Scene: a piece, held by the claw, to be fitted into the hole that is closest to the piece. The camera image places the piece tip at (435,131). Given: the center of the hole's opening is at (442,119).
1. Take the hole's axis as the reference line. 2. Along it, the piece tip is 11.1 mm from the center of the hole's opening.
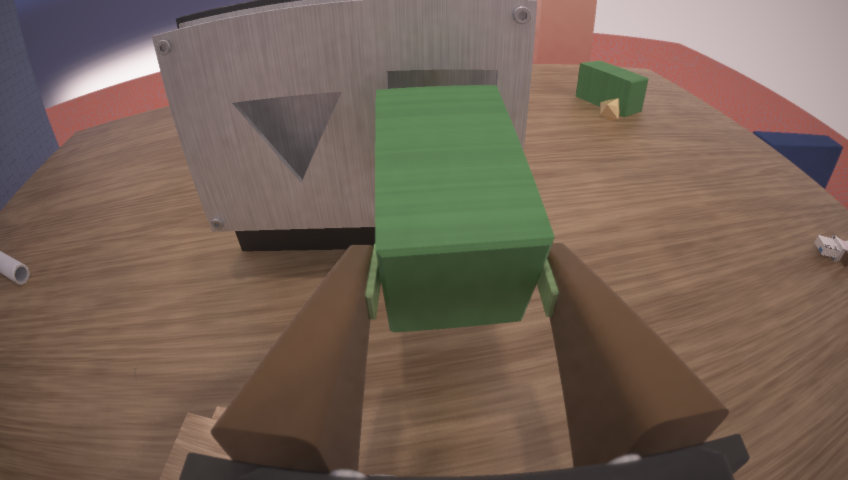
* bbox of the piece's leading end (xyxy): [379, 86, 491, 173]
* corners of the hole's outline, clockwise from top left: (386,71), (497,70), (491,164), (392,166)
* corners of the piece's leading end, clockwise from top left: (379,90), (491,86), (482,167), (387,173)
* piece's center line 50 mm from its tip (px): (454,241)
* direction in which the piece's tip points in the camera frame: [-0.08, -0.78, 0.62]
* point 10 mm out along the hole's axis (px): (443,130)
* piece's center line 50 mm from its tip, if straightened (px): (443,212)
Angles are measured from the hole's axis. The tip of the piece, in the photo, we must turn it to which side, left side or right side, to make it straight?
right
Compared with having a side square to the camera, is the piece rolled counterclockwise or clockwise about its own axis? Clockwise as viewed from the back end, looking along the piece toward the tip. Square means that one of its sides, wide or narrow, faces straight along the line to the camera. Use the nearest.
clockwise
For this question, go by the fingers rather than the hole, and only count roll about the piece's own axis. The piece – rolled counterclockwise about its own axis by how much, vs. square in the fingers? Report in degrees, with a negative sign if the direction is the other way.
-0.7
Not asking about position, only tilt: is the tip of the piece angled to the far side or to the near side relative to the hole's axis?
near side
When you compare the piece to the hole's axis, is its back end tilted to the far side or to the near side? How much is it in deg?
far side, 12.6°
